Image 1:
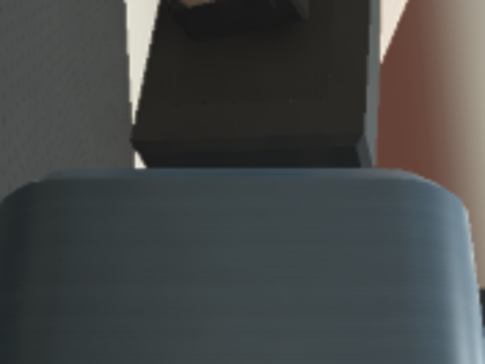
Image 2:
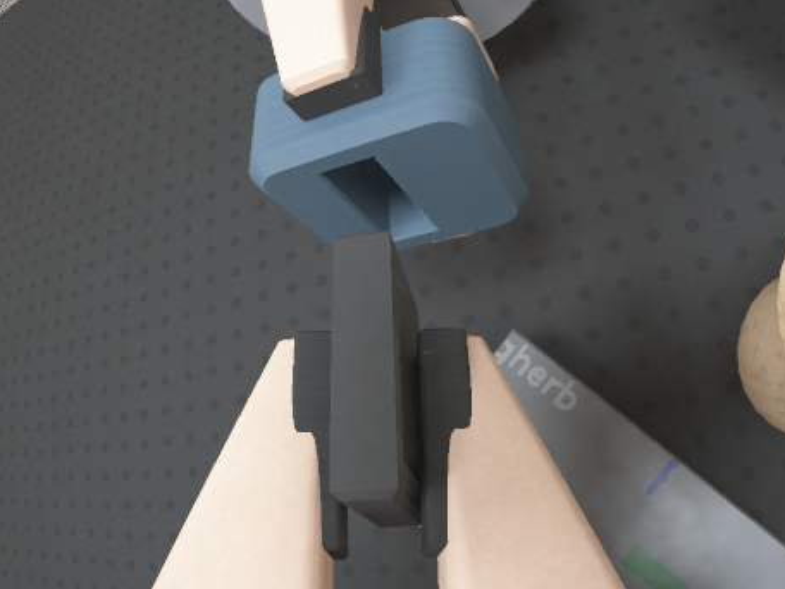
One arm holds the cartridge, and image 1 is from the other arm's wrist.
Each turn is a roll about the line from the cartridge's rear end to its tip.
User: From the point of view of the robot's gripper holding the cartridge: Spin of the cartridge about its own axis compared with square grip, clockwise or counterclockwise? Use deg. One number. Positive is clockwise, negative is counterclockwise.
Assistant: -12

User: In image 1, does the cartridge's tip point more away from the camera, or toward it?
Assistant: Toward
